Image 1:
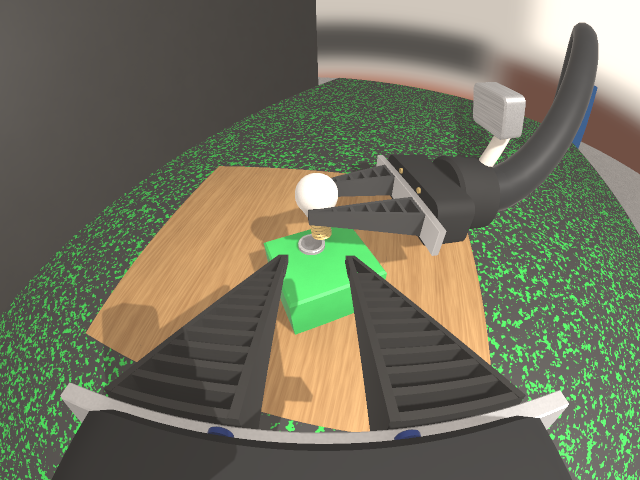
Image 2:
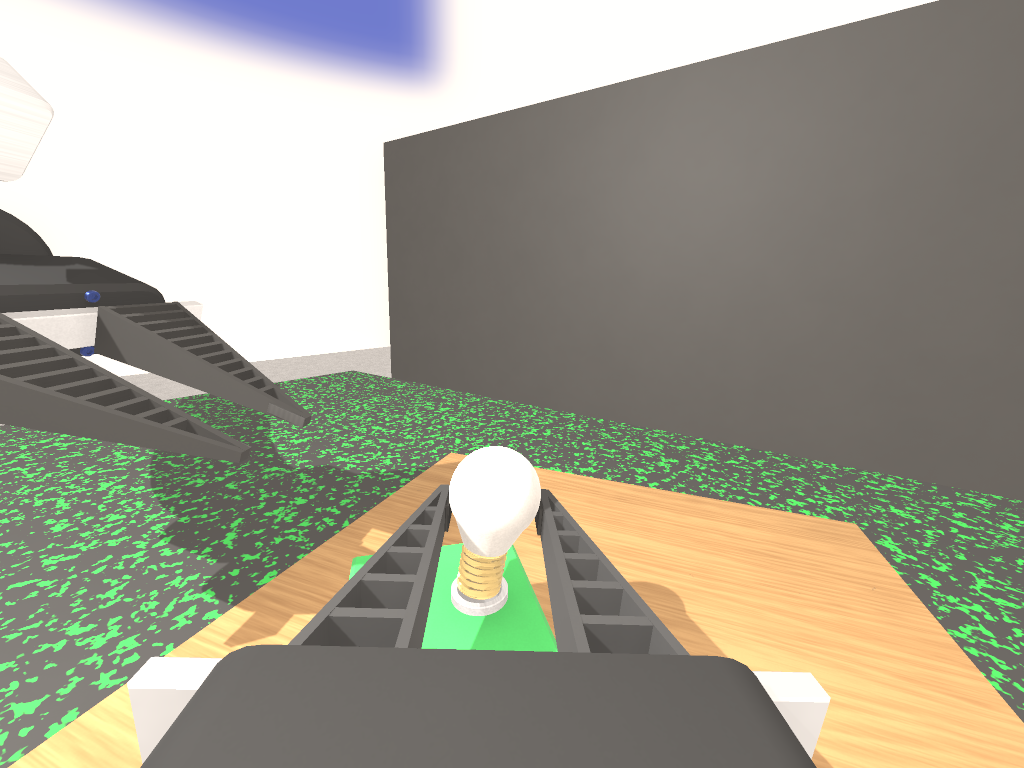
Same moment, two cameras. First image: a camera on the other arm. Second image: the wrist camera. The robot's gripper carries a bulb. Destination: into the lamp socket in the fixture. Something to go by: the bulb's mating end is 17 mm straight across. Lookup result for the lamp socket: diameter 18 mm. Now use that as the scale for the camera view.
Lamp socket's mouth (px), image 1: [311, 242]
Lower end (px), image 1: [321, 234]
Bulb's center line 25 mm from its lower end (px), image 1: [318, 208]
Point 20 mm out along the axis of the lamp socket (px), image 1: [310, 224]
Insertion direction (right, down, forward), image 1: [0.03, 0.71, 0.70]
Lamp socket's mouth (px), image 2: [479, 586]
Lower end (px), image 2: [478, 585]
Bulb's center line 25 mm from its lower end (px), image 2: [489, 523]
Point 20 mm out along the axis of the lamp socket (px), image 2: [480, 541]
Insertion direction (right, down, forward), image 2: [-0.03, 0.98, 0.21]
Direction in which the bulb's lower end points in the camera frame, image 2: [-0.18, 0.97, 0.14]
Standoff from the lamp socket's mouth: 8 mm
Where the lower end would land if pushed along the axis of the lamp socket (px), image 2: [478, 603]
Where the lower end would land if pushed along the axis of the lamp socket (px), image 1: [322, 241]
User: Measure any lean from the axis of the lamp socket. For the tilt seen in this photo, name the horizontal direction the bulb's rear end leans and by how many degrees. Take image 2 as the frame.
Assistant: Right, 8.7°
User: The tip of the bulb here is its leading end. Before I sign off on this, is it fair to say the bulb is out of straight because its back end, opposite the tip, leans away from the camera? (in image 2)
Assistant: Yes
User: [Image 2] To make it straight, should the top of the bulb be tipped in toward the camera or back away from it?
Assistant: It should be tipped 3.5 degrees in toward the camera.
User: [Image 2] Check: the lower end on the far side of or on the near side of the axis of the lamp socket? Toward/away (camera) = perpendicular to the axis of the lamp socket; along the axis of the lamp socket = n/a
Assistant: Near side
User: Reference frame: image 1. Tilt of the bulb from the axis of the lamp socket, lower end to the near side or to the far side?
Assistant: Near side
